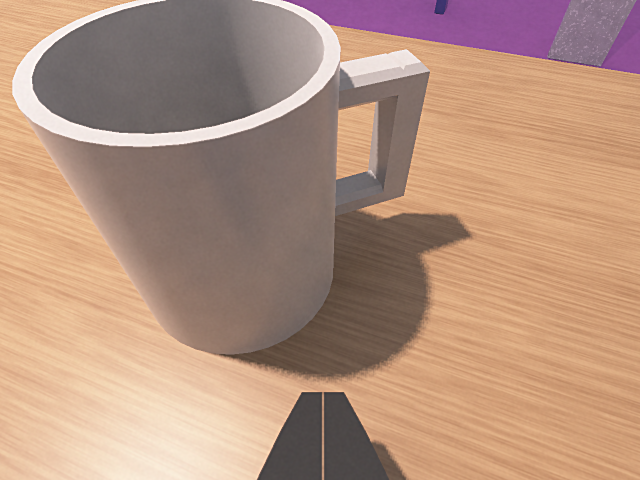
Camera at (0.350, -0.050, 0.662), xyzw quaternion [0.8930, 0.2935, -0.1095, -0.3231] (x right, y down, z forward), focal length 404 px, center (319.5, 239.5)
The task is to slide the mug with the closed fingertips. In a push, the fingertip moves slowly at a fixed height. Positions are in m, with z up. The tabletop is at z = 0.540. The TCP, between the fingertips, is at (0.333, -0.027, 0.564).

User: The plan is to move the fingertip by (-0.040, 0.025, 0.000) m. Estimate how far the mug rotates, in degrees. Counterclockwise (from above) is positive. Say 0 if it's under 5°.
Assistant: 0

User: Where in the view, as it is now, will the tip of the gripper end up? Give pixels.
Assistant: (264, 261)

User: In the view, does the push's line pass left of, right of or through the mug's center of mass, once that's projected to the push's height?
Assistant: Through it

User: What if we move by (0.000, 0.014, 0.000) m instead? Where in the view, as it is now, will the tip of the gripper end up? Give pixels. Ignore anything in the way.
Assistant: (355, 366)
